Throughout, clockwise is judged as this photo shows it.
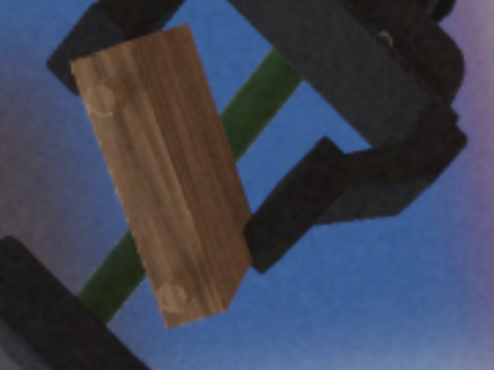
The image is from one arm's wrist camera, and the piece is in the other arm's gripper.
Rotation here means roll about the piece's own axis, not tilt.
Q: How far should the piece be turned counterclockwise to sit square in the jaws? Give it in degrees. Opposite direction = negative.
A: 28
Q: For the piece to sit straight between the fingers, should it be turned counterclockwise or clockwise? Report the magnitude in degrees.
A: Counterclockwise, 28°
